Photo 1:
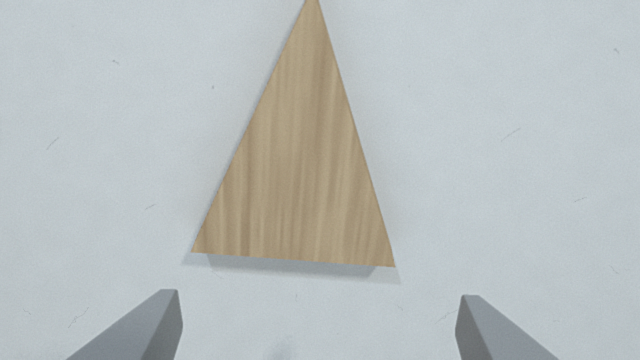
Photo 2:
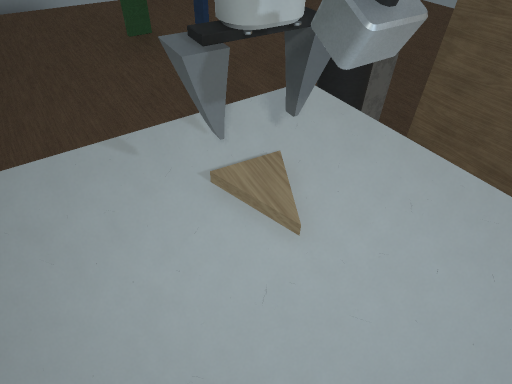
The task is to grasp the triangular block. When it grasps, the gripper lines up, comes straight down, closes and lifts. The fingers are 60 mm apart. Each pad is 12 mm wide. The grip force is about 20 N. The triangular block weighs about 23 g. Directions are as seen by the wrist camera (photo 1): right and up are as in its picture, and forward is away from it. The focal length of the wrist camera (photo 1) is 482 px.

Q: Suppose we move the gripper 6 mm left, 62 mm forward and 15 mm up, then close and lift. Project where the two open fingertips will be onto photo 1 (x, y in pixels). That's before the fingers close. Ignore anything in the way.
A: (214, 216) and (388, 220)

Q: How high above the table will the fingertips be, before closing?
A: 6 mm

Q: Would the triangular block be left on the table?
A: Yes
